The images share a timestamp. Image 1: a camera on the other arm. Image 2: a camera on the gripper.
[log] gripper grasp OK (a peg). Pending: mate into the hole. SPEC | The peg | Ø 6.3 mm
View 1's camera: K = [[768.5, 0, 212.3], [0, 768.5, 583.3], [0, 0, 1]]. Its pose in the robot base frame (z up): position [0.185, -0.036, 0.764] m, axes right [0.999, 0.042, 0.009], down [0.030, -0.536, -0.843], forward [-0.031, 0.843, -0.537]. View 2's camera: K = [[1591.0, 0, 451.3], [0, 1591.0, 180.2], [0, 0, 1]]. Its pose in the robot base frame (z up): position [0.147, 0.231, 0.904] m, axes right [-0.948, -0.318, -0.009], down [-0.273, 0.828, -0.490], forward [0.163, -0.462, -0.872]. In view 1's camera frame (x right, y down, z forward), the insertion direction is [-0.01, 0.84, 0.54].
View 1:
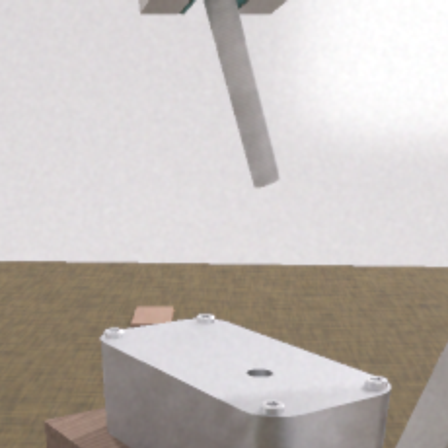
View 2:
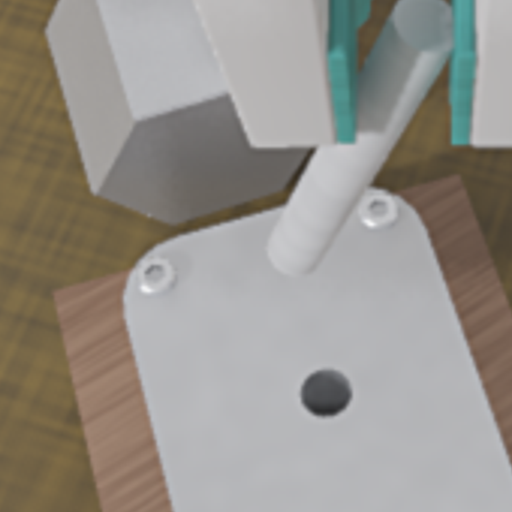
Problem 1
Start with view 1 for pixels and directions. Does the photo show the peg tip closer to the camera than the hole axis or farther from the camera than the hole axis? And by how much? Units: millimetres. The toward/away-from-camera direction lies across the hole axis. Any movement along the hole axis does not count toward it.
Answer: farther, 1 mm

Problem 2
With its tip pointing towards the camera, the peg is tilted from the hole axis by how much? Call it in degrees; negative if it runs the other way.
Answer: -7.8

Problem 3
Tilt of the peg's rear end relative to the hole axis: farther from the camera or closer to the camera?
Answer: closer

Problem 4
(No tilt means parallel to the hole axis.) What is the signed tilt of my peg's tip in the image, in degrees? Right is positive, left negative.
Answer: 18.5°

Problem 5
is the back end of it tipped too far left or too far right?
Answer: left
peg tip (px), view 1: x=267, y=182
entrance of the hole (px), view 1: x=259, y=373
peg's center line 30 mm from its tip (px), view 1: x=226, y=28
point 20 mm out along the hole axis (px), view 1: x=263, y=291
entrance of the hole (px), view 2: x=326, y=393
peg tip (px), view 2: x=294, y=250
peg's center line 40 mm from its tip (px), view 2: x=407, y=56
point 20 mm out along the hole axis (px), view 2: x=313, y=332
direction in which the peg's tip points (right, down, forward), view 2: [-0.33, 0.47, 0.82]
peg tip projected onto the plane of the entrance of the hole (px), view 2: x=325, y=397
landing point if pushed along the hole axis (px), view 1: x=259, y=372
